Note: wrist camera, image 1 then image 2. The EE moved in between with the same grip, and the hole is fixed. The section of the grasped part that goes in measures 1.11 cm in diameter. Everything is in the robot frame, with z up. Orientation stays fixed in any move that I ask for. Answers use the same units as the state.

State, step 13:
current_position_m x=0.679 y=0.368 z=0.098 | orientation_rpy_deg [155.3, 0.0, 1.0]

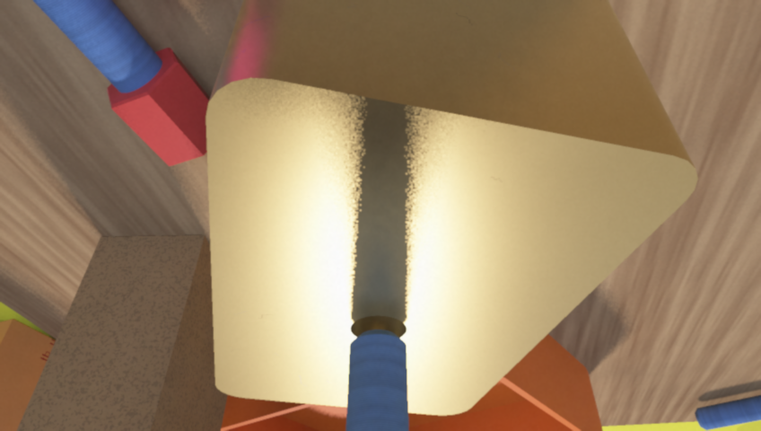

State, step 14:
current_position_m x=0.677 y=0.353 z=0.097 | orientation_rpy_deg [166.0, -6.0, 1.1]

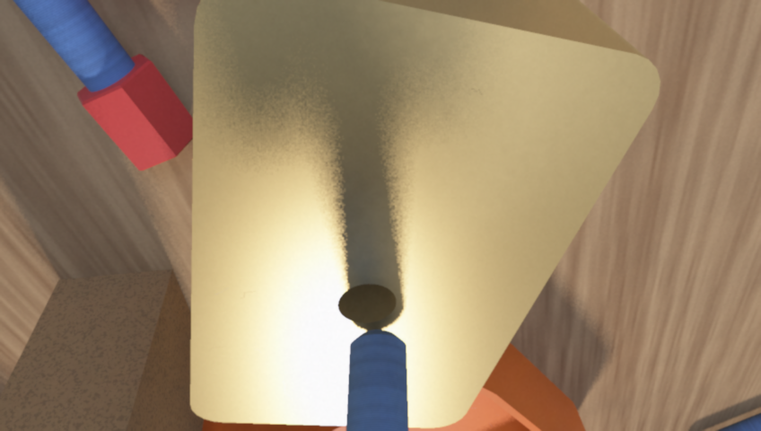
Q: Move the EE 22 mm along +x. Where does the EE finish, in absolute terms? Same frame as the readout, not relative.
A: x=0.699 y=0.353 z=0.097

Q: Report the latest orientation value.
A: [166.0, -6.0, 1.1]
